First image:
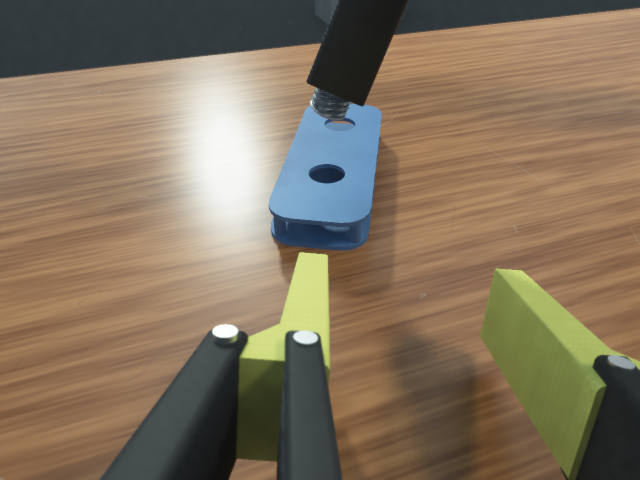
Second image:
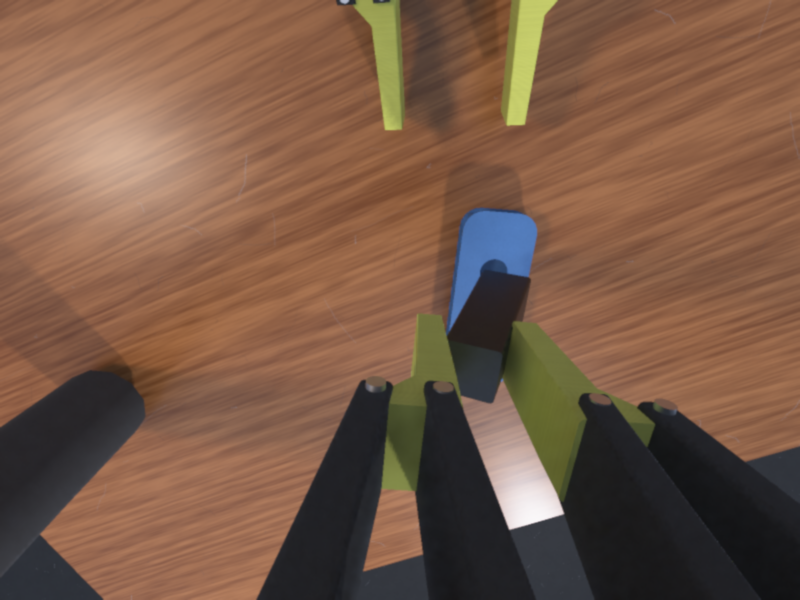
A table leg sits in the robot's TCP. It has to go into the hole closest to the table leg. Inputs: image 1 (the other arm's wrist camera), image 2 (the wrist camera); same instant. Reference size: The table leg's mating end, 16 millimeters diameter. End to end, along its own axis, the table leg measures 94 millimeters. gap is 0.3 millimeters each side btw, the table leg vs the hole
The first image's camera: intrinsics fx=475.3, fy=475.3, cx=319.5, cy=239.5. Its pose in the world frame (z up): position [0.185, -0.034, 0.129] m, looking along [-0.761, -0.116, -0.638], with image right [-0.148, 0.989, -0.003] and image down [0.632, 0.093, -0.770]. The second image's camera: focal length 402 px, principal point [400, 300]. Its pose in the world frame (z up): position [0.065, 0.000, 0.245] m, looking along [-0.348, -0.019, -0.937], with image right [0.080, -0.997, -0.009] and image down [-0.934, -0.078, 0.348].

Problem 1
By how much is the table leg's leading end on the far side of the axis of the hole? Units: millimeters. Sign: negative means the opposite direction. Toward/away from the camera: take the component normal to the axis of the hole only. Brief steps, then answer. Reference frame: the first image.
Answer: The first image: tip at [327, 110], hole at [326, 173]
The second image: tip at [505, 289], hole at [493, 272]
Let g be the gap along the axis, d the offset away from the first image's camera, and s the offset to the right in the first image
s ≈ 0.0 mm
In the first image it looks 25.7 mm out along the axis: 0.85 g + 0.53 d = 25.7
In the second image it looks 0.0 mm across the axis (right is positive): -0.58 d - 0.82 s = 0.0
Solving: g = 30.2 mm, d = 0.0 mm
Answer: 0.0
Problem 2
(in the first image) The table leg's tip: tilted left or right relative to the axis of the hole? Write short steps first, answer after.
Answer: Tip at [327, 110]
30 mm back along its center line: [355, 40]
If it were straight, that would be at [327, 34]
The difference has a component of 28.0 px right
At about 2.68 px/mm, that's 28.0 / 2.68 = 10.4 mm
Its tail end leans asin(10.4 / 30) = 20° that way, so its tip points left
Answer: left
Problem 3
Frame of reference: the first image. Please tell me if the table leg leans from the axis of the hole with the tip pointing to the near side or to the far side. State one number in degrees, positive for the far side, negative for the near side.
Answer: 2
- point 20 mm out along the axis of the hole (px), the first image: [327, 133]
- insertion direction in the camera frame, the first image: [0.00, 0.77, 0.64]
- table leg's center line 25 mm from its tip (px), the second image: [499, 303]
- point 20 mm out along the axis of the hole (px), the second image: [501, 283]
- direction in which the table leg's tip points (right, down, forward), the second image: [0.36, -0.30, 0.88]
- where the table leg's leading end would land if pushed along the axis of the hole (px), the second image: [493, 272]
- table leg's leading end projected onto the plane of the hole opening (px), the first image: [326, 173]
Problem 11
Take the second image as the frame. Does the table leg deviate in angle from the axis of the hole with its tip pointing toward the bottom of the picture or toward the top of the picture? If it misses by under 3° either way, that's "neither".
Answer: neither
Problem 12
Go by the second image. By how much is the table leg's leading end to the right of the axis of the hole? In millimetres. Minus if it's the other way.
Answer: 0.0
